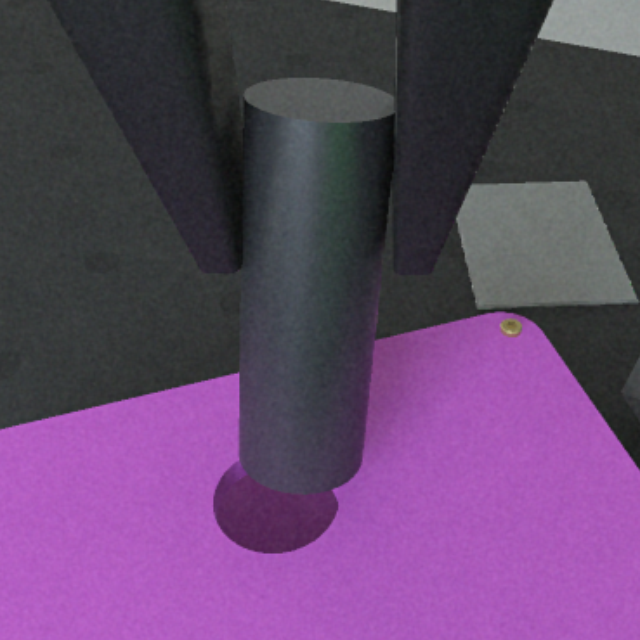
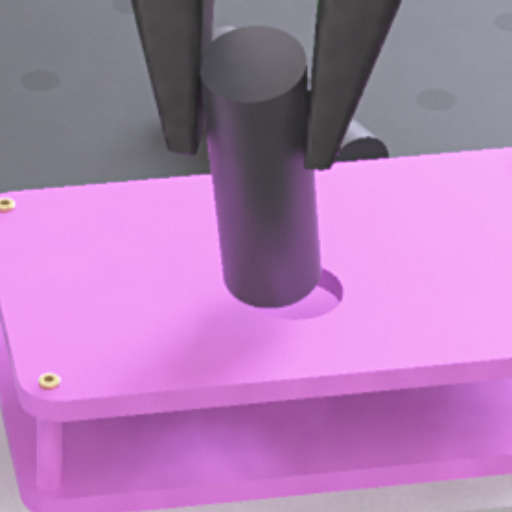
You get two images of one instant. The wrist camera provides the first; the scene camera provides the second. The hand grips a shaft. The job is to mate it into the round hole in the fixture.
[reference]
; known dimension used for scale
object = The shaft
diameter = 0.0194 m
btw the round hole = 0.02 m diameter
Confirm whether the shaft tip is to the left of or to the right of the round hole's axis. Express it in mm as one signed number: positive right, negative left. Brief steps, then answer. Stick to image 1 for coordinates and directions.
Tip at [301, 452], round hole at [276, 497]
Gap along the axis ≈ 6.7 mm
Pushed straight in, it lands at [302, 478]
Its miss has a component of 27.8 px right
Scale that way ≈ 6.3 px/mm
Offset = 27.8 / 6.3 = 4.4 mm
=> +4.4

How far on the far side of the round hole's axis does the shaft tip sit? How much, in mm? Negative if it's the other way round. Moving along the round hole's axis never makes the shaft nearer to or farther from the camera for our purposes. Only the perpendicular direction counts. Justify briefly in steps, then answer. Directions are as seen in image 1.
Image 1: tip at [301, 452], round hole at [276, 497]
Image 2: tip at [272, 271], round hole at [293, 290]
Let g be the gap along the axis, d the offset away from image 1's camera, and s the offset to the right in image 1
s ≈ 4.4 mm
In image 1 it looks 6.4 mm out along the axis: 0.57 g + 0.82 d - 0.02 s = 6.4
In image 2 it looks 3.5 mm out along the axis: 0.82 g - 0.58 d - 0.03 s = 3.5
Solving: g = 6.7 mm, d = 3.2 mm
=> +3.2

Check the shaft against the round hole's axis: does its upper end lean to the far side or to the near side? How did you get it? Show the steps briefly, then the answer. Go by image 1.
Tip at [301, 452]
50 mm back along its center line: [319, 144]
If it were straight, that would be at [283, 189]
The difference has a component of 53.1 px to the far side
At about 4.62 px/mm, that's 53.1 / 4.62 = 11.5 mm
Its upper end leans asin(11.5 / 50) = 13° that way, so its tip points to the near side
=> Far side

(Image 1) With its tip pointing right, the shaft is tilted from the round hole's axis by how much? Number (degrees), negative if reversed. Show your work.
Tip at [301, 452]
50 mm back along its center line: [319, 144]
If it were straight, that would be at [283, 189]
The difference has a component of 42.4 px right
At about 8.18 px/mm, that's 42.4 / 8.18 = 5.2 mm
Its upper end leans asin(5.2 / 50) = 6° that way, so its tip points left
=> -6

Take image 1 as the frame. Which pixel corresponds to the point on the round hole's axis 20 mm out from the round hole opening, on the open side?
[268, 416]

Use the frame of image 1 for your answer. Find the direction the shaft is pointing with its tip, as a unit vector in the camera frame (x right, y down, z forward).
[-0.08, 0.87, 0.49]

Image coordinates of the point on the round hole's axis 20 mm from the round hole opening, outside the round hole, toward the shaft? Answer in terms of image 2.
[297, 205]

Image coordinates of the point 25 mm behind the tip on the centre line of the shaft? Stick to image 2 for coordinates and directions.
[263, 182]

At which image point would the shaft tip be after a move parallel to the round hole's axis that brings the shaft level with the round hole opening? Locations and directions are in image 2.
[270, 299]
